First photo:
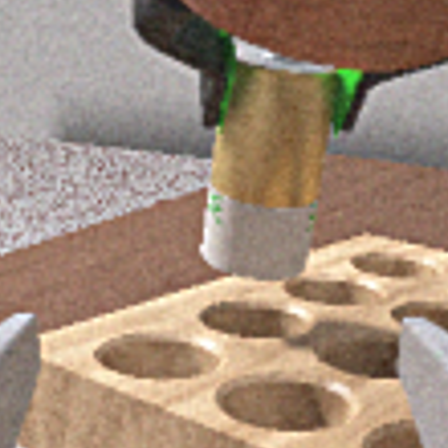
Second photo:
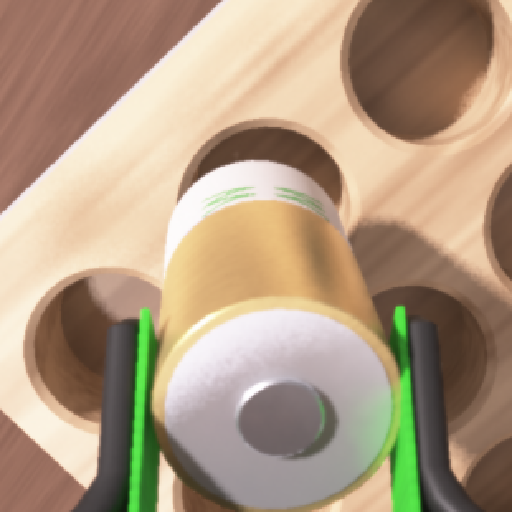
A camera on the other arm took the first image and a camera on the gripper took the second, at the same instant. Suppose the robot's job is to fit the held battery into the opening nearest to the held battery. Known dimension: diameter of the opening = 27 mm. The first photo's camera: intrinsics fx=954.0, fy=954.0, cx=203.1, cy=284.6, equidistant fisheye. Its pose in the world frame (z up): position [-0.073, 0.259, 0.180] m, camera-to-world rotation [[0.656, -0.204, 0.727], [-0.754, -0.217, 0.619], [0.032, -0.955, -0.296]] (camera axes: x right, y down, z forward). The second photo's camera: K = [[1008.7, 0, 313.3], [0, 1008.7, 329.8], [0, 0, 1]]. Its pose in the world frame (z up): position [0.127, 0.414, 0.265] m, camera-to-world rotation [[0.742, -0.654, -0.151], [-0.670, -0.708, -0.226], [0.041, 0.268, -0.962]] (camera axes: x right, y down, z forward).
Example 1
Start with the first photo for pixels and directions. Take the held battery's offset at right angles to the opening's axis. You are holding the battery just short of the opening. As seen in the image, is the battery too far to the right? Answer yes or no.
No
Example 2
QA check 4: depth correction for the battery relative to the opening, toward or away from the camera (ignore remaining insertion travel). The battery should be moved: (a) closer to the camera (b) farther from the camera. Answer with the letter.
b
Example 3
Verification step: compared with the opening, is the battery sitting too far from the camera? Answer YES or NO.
NO
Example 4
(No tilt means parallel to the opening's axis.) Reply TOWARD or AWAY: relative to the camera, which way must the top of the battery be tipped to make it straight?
AWAY
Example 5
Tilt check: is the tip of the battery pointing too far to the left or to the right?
left
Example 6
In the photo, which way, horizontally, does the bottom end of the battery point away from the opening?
Left
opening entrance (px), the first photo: (257, 318)
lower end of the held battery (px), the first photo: (254, 258)
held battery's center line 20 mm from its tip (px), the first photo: (265, 181)
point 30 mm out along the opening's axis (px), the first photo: (263, 201)
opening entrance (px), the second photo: (268, 211)
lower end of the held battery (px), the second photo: (256, 246)
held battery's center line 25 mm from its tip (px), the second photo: (265, 315)
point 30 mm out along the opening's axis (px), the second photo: (268, 246)
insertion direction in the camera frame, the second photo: [-0.04, -0.27, 0.96]
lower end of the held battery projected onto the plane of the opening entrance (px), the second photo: (257, 227)
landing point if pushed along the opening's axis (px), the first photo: (251, 321)
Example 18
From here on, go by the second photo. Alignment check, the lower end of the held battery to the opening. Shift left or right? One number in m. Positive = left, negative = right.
-0.002
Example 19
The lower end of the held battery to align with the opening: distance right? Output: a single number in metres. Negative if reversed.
0.002
